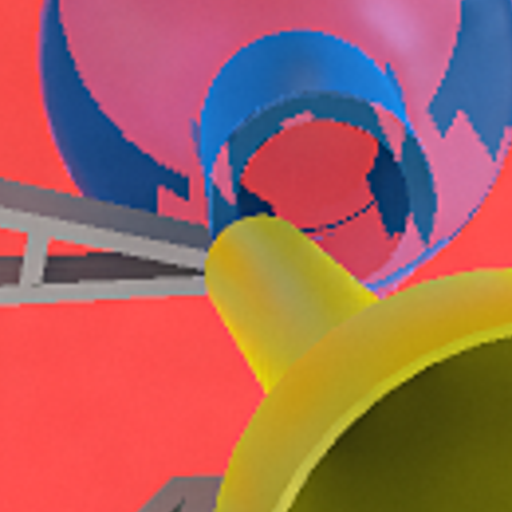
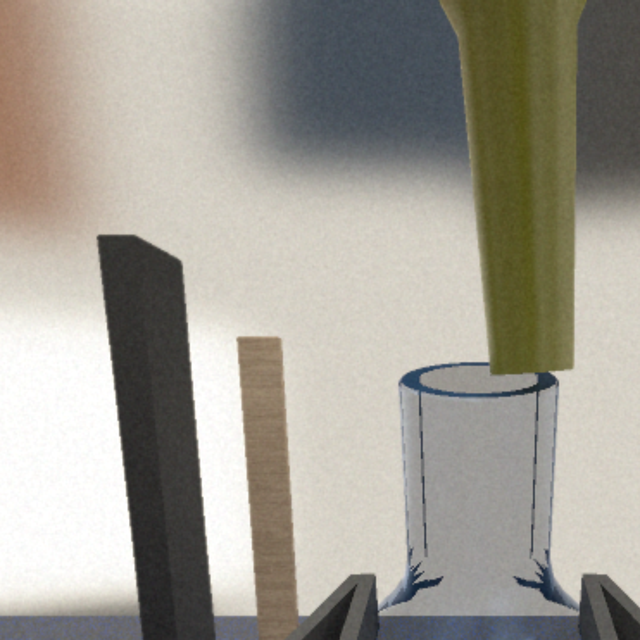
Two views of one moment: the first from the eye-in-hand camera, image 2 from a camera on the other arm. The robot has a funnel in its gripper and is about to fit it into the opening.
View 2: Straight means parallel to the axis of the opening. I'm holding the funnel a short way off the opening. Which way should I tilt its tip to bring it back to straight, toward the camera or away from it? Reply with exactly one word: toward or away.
away

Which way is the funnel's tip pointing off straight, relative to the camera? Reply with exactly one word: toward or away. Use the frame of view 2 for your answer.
toward

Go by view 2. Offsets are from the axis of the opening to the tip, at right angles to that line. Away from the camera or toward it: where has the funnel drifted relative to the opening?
Toward it

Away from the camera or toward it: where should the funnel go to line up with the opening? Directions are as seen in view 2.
Away from it

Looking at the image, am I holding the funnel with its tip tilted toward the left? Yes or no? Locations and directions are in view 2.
No

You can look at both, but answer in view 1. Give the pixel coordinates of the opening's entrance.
[323, 207]

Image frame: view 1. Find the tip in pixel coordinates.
[260, 271]

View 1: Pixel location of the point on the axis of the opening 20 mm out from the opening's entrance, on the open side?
[341, 272]

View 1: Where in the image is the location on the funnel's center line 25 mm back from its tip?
[329, 354]

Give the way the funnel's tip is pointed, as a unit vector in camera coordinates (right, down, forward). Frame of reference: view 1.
[-0.36, -0.45, 0.82]

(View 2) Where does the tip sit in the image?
[532, 371]

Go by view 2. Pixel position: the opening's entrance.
[478, 378]

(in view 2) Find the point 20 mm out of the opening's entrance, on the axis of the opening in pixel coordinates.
[478, 222]

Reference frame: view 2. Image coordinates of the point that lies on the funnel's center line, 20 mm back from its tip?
[524, 209]

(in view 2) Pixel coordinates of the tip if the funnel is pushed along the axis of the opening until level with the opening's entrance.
[531, 386]

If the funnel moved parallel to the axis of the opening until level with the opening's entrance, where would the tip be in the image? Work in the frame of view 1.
[259, 264]

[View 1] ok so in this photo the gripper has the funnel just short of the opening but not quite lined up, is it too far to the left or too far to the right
too far to the left
